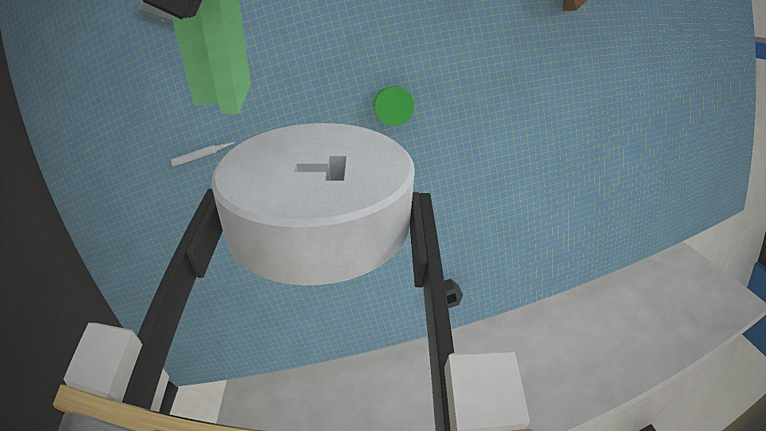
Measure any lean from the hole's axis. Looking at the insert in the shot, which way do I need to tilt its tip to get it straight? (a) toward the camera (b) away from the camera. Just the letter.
a
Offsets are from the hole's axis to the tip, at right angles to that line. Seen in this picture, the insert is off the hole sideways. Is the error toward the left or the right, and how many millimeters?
Toward the left, 25.4 mm
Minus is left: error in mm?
-25.4 mm
